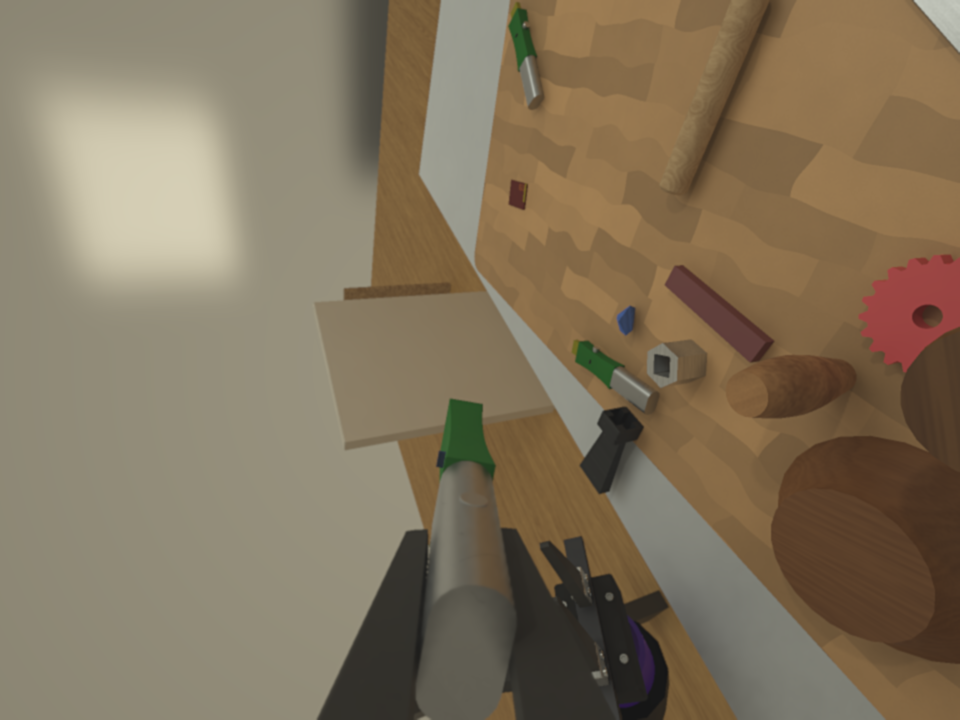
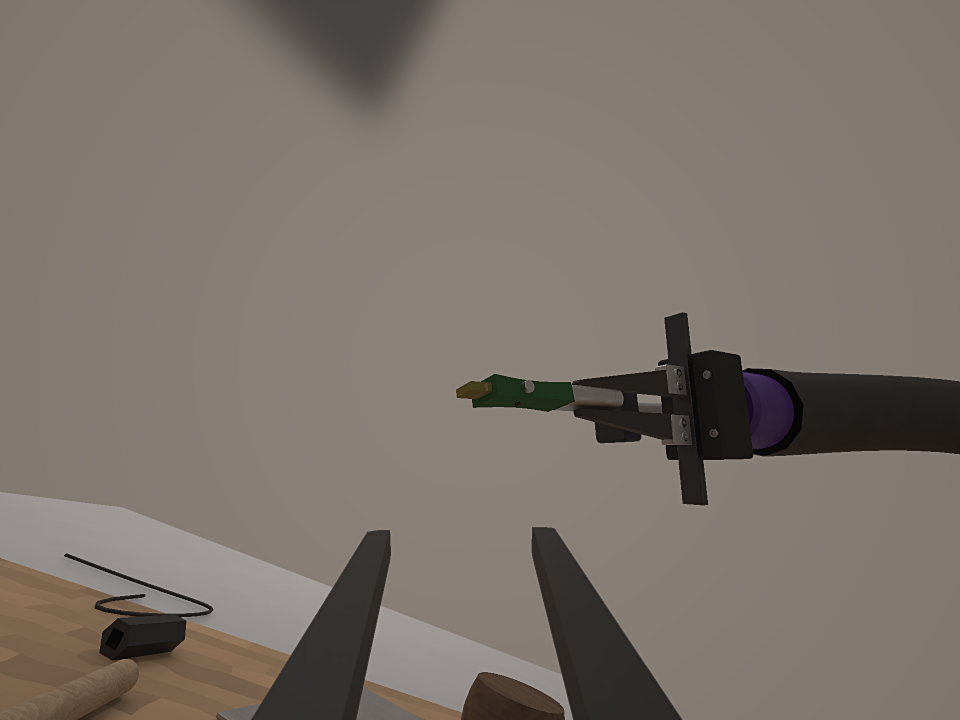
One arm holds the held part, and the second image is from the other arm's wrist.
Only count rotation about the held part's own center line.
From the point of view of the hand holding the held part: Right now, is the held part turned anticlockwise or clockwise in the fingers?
Clockwise
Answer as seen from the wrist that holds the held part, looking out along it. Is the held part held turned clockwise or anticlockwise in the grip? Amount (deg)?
10° clockwise
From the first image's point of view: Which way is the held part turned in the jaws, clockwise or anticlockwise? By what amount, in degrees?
10° clockwise
